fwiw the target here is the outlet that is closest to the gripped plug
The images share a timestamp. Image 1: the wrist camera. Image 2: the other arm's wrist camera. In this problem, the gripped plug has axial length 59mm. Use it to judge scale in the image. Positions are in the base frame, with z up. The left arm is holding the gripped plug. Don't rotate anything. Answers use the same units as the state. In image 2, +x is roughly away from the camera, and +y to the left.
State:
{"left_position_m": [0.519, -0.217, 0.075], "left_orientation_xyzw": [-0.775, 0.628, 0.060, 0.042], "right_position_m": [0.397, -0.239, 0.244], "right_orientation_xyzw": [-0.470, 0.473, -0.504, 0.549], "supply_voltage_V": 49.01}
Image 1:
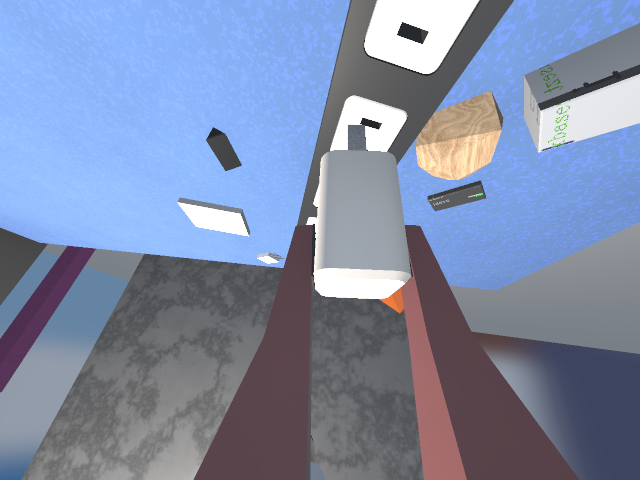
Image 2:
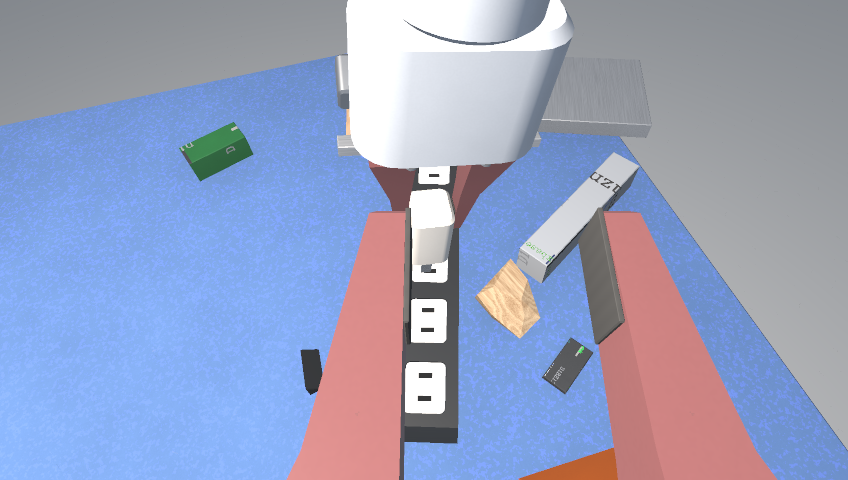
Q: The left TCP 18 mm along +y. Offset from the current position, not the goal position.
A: [0.000, 0.018, 0.000]

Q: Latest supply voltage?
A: 49.01 V

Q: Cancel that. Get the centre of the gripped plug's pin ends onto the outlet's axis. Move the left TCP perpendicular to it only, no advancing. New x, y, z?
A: [0.520, -0.221, 0.075]
